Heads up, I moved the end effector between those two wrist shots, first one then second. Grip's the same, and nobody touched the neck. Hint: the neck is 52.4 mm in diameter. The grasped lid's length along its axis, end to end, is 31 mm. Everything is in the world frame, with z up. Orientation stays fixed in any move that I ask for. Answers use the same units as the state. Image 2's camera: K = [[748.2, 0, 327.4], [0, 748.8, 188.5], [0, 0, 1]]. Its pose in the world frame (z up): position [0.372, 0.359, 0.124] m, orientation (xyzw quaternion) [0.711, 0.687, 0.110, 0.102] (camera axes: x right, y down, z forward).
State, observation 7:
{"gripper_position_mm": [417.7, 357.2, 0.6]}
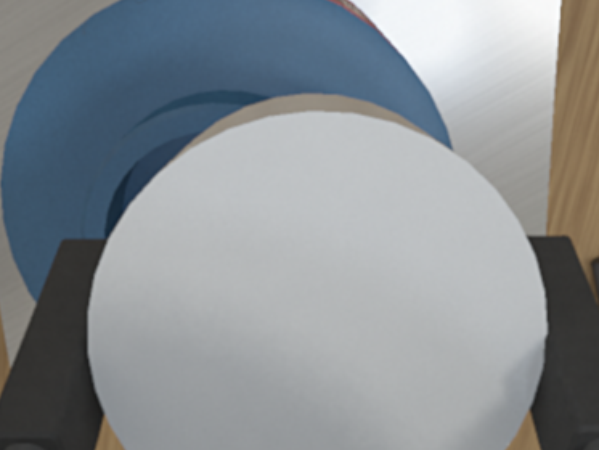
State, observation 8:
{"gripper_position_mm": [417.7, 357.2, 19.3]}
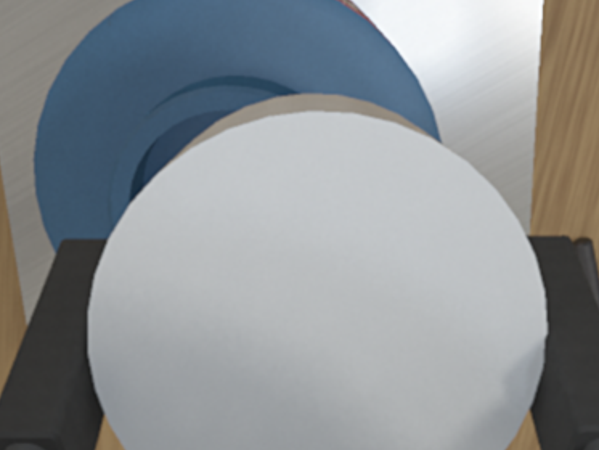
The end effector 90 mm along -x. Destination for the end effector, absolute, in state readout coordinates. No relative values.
[327.7, 357.2, 19.3]
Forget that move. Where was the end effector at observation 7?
[417.7, 357.2, 0.6]
